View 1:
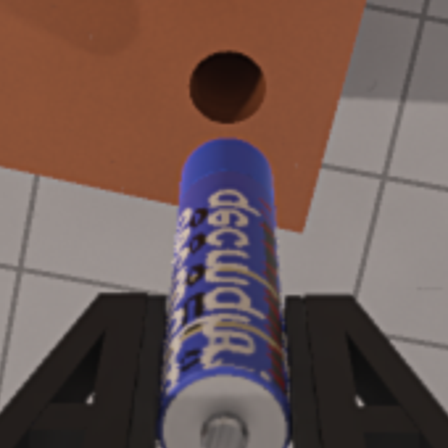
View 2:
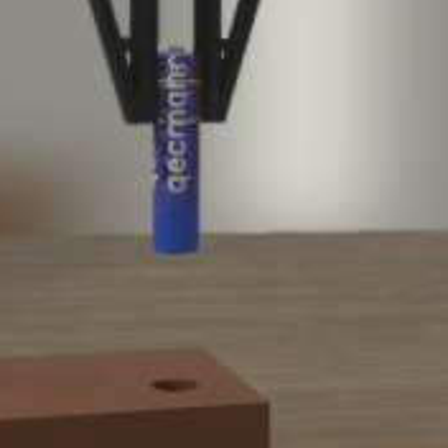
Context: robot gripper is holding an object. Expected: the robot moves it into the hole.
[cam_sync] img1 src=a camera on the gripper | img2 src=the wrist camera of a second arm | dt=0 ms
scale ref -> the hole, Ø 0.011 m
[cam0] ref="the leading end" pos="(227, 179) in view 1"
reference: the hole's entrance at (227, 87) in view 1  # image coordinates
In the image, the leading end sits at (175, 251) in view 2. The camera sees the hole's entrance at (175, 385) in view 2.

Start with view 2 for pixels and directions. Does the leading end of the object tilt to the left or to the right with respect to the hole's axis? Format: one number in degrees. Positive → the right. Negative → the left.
0.0
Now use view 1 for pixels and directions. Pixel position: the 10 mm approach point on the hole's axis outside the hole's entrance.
(227, 114)
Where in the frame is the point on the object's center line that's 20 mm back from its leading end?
(226, 268)
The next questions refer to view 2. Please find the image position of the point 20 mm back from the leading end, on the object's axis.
(176, 161)
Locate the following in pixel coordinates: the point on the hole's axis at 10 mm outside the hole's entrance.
(175, 340)
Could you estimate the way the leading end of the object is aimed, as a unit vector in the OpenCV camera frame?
[0.00, 1.00, 0.04]
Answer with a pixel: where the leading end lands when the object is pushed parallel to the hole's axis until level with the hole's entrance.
(175, 385)
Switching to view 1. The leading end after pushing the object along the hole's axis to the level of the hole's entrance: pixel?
(228, 86)
